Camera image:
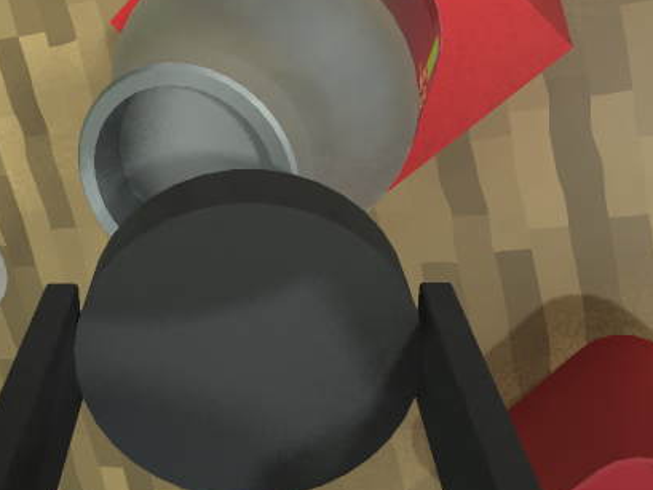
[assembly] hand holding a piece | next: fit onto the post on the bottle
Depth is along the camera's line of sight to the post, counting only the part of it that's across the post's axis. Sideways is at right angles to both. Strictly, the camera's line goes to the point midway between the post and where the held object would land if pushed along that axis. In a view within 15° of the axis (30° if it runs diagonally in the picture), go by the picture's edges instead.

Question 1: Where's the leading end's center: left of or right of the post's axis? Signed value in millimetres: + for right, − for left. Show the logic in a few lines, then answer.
Leading end at [249, 314], post at [182, 179]
Gap along the axis ≈ 24.1 mm
Pushed straight on, it lands at [288, 242]
Its miss has a component of 123.0 px right
Scale that way ≈ 5.26 px/mm
Offset = 123.0 / 5.26 = 23.4 mm
Final answer: +23.4
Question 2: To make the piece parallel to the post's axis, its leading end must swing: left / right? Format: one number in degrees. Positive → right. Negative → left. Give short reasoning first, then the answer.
Leading end at [249, 314]
10 mm back along its center line: [249, 354]
If it were straight, that would be at [228, 351]
The difference has a component of 18.3 px right
At about 6.81 px/mm, that's 18.3 / 6.81 = 2.7 mm
Its back end leans asin(2.7 / 10) = 16° that way, so its leading end points left
Final answer: +16
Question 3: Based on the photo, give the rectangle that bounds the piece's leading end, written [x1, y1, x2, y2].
[89, 169, 407, 443]
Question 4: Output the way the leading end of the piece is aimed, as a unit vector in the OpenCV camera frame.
[0.00, -0.29, 0.96]
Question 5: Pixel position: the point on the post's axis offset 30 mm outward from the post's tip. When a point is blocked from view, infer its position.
[109, 255]
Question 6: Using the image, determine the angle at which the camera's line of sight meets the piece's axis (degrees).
35
